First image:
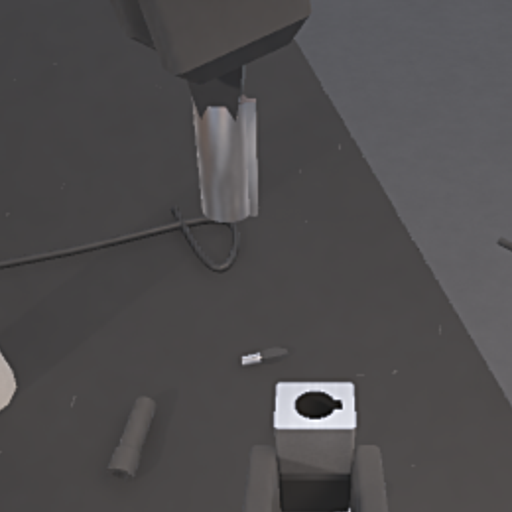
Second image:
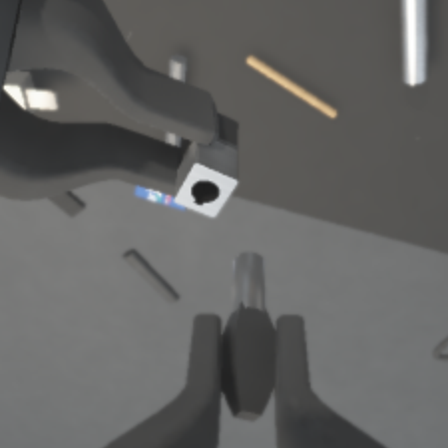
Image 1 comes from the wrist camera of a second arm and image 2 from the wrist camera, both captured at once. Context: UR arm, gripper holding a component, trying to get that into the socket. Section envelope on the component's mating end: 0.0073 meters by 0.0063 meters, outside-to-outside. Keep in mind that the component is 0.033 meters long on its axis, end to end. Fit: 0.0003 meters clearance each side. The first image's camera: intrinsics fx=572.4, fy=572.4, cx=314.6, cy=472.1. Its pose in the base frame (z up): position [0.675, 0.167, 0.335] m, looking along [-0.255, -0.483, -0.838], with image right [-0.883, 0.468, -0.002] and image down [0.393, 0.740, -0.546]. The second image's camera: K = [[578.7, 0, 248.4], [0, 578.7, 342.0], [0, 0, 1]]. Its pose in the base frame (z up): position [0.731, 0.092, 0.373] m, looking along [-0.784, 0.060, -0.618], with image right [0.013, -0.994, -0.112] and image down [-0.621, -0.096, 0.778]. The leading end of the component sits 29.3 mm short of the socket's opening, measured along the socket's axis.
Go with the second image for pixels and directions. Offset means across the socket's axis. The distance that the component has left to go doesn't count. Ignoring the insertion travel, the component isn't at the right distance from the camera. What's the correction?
Move it farther from the camera.

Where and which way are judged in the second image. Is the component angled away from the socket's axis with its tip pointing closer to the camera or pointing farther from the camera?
Closer

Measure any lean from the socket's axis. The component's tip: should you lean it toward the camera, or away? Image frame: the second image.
away

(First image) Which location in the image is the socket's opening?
(315, 404)

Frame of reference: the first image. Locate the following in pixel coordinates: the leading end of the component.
(226, 212)

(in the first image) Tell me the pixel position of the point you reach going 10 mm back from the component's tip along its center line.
(221, 127)

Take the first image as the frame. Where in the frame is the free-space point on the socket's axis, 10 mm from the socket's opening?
(315, 355)

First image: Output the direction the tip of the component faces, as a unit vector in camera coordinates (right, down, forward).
[-0.05, 0.66, 0.75]

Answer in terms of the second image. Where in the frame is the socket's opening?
(205, 191)

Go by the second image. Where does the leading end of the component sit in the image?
(249, 261)

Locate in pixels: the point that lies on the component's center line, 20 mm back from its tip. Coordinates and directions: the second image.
(248, 349)

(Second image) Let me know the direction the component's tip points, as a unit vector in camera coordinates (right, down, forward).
[0.01, -0.85, 0.52]

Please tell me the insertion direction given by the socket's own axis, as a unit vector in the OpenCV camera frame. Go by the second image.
[0.00, -0.82, 0.57]

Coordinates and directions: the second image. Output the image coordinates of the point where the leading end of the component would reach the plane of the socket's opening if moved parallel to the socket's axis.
(249, 165)

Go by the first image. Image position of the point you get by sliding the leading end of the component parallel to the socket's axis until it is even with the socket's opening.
(246, 383)
